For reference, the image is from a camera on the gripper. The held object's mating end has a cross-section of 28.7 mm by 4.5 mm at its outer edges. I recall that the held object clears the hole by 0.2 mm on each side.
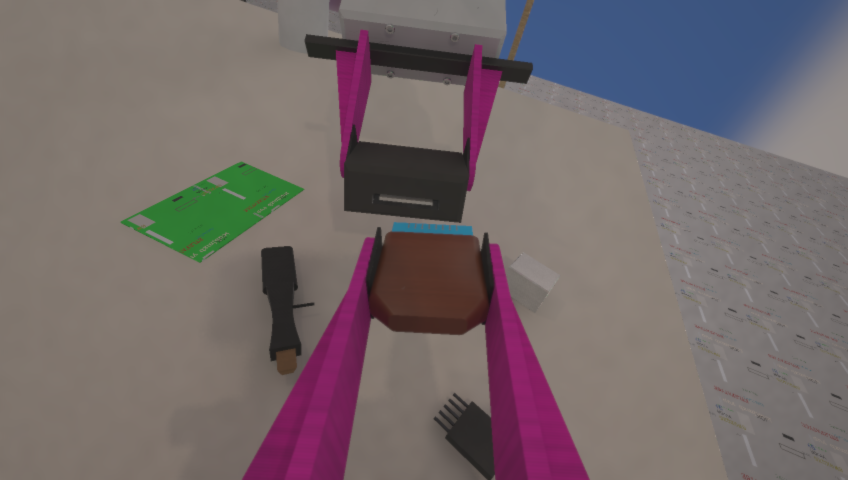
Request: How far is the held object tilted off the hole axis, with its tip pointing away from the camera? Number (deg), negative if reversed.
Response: -3.9
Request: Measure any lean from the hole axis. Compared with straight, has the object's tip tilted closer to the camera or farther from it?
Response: Closer to the camera.
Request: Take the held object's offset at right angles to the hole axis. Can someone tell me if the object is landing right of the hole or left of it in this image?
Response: It's landing right of it.
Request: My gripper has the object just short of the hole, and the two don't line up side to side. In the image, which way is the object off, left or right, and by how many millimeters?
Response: Right, 11.1 mm
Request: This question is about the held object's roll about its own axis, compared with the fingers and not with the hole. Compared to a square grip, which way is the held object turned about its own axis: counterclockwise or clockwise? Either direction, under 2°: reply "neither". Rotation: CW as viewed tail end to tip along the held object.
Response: neither
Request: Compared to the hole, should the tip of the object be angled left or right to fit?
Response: Left.
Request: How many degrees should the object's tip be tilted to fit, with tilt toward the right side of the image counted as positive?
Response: -1.9°
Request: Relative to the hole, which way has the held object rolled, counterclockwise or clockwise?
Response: Counterclockwise
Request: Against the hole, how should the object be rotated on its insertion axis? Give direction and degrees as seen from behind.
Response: Clockwise 4.3°
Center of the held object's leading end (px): [432, 228]
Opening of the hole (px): [405, 201]
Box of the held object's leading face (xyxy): [393, 221, 472, 236]
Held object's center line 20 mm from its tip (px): [430, 261]
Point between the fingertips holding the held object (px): [431, 250]
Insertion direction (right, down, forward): [0.00, -0.48, 0.88]
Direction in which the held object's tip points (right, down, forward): [0.04, -0.53, 0.85]
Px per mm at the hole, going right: 2.3
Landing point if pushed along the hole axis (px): [431, 202]
